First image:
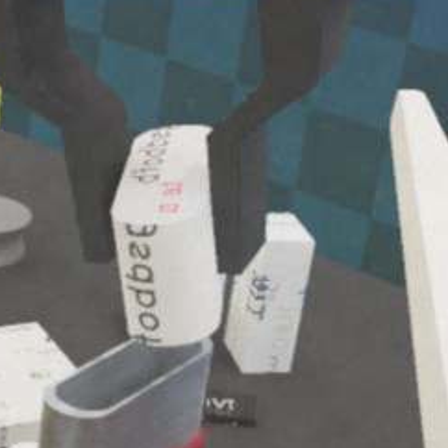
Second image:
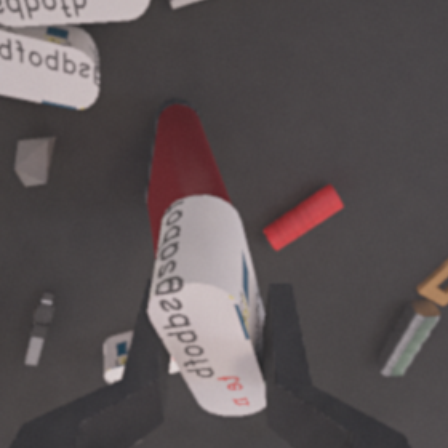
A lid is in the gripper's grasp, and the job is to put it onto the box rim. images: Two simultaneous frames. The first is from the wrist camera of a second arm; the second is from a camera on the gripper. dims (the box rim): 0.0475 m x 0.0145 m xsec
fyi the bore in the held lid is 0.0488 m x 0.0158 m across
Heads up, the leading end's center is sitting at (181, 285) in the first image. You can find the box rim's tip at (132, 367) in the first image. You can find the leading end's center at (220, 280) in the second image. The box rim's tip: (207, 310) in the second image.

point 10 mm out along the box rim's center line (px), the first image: (138, 324)
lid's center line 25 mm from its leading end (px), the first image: (168, 177)
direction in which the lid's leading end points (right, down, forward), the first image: [0.11, 0.89, 0.45]
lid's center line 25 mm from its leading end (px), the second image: (216, 358)
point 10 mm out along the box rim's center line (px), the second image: (212, 332)
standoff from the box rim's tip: 11 mm
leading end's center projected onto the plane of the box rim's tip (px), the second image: (213, 255)
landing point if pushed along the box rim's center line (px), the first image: (175, 330)
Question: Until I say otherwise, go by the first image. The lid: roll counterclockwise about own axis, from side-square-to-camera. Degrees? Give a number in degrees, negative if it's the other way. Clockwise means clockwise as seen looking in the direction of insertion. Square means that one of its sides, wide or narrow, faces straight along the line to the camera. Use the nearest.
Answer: -8
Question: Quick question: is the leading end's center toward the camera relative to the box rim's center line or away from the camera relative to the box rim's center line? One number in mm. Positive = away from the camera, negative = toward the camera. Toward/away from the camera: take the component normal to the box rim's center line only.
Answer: +19
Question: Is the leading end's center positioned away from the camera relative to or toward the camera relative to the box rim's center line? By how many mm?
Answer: away, 19 mm
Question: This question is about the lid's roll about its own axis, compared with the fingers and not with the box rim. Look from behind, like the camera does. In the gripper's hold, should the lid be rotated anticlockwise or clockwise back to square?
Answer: It should be rotated clockwise by 15 degrees.
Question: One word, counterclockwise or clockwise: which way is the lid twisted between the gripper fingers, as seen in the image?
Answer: counterclockwise
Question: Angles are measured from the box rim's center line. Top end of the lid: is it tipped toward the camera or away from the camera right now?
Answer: toward
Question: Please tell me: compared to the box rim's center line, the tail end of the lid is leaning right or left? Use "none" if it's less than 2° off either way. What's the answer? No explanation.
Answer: left
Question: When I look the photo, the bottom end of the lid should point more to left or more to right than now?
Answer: left
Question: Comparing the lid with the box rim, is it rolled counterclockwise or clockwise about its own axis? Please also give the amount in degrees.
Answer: counterclockwise, 29°
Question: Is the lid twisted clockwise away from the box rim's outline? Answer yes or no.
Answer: No
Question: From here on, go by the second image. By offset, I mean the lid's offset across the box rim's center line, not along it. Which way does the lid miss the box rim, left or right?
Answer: right
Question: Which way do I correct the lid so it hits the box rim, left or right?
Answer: left
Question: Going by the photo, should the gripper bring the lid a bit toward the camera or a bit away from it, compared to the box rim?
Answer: A bit away from the camera, 19 mm.
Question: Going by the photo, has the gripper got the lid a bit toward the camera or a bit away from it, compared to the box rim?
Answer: A bit toward the camera, 19 mm.
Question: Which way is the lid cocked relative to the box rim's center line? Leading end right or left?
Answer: right
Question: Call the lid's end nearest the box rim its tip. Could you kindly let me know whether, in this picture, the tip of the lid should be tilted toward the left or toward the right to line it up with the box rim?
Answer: The tip should be tilted toward the left.
